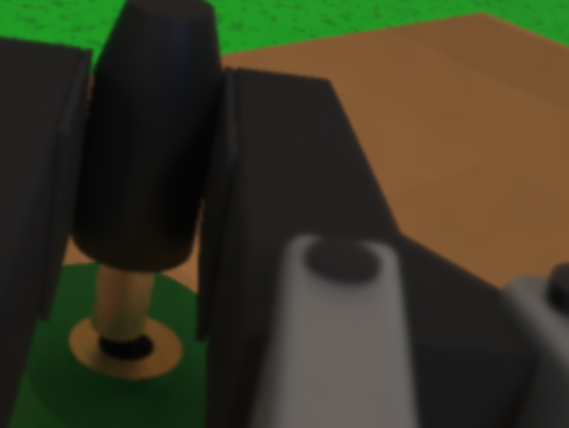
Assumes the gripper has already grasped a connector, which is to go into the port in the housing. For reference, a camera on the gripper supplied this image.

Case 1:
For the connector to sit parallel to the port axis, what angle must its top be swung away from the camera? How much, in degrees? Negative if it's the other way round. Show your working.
If it were straight, the connector would be seen about 56° from end-on
It's seen about 54° from end-on
Its top leans 56 - 54 = 2° toward the camera, so its leading end points away from the camera
=> 2

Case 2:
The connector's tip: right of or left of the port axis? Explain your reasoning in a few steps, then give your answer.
Leading end at (116, 330), port at (125, 344)
Gap along the axis ≈ 1.3 mm
Pushed straight in, it lands at (114, 341)
Its miss has a component of 11.3 px left
Scale that way ≈ 9.9 px/mm
Offset = 11.3 / 9.9 = 1.1 mm
=> left

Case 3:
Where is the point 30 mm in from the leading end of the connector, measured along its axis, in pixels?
(162, 56)

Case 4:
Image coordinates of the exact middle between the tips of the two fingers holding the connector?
(147, 142)

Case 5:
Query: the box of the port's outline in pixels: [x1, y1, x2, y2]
[97, 328, 154, 361]

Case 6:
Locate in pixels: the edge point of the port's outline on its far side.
(128, 328)

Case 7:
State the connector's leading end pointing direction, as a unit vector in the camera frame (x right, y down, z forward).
[-0.13, 0.92, 0.36]

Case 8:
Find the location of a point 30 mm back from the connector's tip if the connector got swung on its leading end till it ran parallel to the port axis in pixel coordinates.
(153, 52)

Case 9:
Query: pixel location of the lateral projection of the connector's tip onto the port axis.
(127, 333)

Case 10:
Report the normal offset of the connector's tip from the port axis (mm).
1.2 mm
